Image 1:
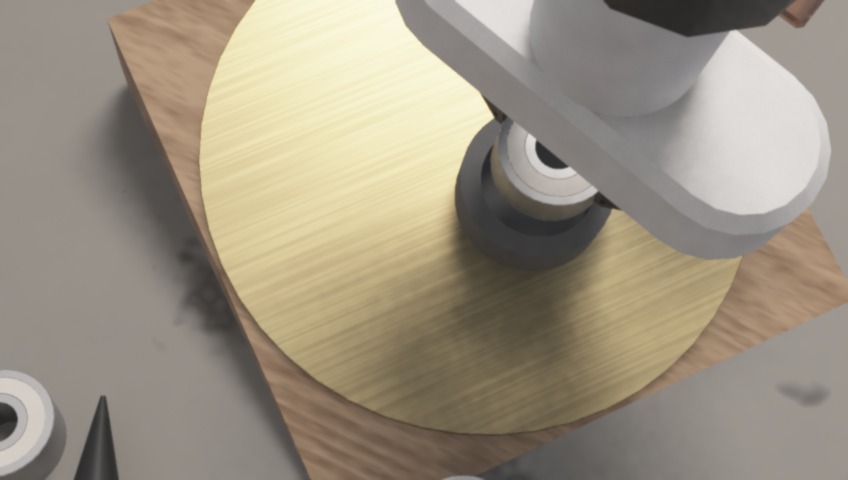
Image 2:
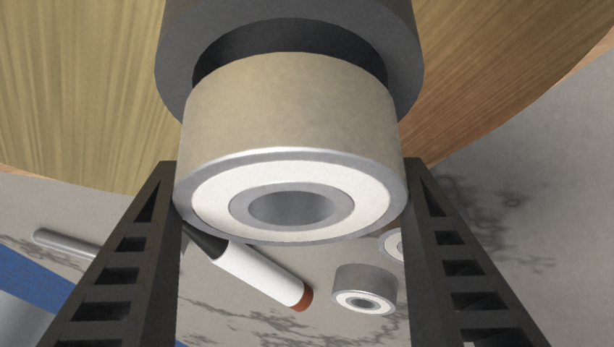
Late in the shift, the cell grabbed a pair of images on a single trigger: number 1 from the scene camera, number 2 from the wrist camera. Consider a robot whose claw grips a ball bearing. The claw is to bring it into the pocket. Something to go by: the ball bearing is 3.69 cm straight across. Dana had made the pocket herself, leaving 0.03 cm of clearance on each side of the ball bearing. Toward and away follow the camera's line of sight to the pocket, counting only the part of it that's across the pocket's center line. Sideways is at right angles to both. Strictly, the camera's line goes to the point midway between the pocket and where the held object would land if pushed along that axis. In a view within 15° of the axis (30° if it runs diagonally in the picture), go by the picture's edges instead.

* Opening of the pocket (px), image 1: x=538, y=180
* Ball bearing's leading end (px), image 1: x=548, y=164
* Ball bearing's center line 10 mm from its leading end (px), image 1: x=554, y=154
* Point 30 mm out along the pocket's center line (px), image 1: x=554, y=150
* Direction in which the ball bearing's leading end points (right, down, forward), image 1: [-0.09, 0.27, 0.96]
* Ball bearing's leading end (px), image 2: x=291, y=127
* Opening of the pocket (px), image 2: x=291, y=94
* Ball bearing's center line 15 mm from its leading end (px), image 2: x=291, y=203
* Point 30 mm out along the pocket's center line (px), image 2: x=293, y=241
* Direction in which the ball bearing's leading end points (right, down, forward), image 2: [-0.03, -0.88, 0.48]
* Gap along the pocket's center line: 10 mm
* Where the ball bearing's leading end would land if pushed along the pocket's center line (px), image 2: x=290, y=85
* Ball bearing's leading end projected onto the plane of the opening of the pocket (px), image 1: x=543, y=174
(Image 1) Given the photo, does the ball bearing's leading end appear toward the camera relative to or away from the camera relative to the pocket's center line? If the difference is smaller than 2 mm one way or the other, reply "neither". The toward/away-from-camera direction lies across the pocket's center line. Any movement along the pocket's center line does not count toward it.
Away
